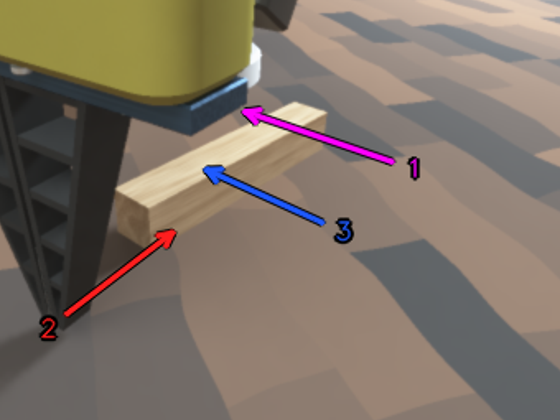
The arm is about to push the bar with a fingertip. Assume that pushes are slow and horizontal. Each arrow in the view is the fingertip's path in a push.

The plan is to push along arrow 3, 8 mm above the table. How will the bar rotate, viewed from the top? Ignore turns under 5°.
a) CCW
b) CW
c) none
b
